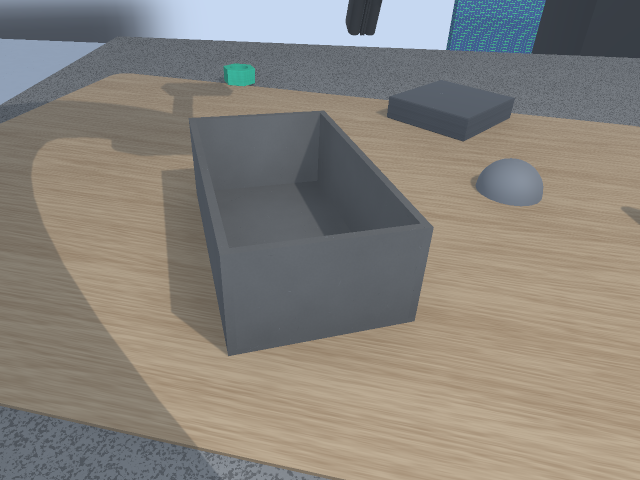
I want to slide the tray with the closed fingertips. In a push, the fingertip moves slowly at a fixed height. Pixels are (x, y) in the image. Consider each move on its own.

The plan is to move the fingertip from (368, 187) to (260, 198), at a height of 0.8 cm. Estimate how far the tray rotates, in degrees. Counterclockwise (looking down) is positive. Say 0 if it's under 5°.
32

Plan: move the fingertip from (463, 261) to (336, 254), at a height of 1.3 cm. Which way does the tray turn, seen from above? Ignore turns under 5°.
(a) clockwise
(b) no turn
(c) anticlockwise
a

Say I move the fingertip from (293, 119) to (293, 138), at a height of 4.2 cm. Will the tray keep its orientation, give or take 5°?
Yes.

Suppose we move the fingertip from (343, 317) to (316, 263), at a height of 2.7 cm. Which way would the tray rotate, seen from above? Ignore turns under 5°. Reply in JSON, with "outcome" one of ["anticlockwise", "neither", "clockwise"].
{"outcome": "neither"}

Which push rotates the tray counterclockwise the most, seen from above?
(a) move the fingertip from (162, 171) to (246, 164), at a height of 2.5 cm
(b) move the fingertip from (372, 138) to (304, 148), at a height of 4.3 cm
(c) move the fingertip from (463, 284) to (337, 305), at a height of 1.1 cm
(b)
